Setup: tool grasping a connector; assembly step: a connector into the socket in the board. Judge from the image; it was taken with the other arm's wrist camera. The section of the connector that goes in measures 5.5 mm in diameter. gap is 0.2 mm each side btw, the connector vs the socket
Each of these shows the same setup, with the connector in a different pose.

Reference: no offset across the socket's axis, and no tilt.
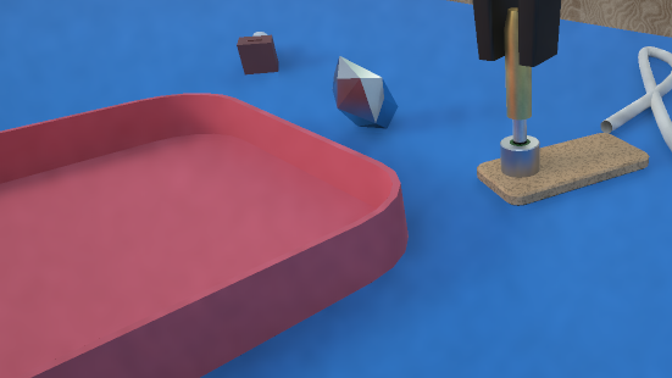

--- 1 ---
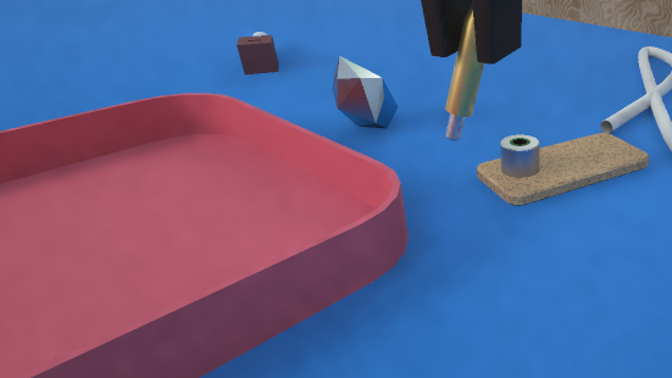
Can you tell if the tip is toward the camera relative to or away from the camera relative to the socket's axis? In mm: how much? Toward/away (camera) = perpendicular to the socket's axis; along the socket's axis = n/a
Toward, 11.3 mm

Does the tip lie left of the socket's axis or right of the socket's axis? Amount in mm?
Left, 25.9 mm

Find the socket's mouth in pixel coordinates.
[519, 142]

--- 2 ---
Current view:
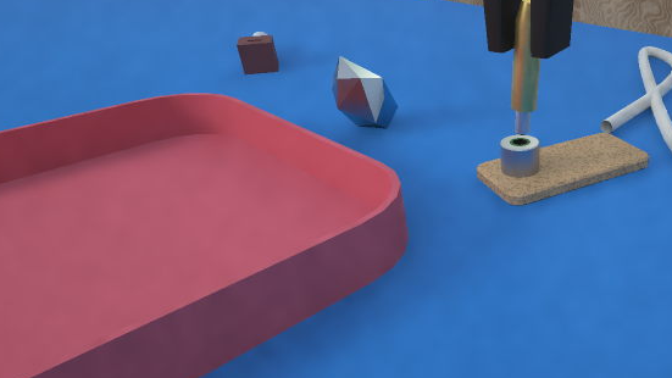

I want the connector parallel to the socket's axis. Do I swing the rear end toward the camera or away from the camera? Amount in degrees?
Away, 6°

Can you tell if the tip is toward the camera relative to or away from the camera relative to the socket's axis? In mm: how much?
Toward, 1.9 mm

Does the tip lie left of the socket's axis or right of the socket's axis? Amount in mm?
Right, 0.8 mm

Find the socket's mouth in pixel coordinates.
[519, 142]

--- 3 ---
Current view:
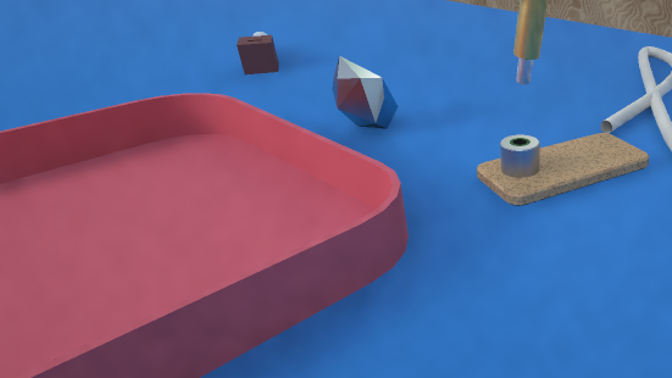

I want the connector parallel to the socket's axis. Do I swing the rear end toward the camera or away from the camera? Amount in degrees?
Away, 4°

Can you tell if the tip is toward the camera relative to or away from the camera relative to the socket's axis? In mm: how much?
Away, 2.3 mm

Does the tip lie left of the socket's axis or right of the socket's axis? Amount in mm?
Right, 1.5 mm

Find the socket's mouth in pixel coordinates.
[519, 142]
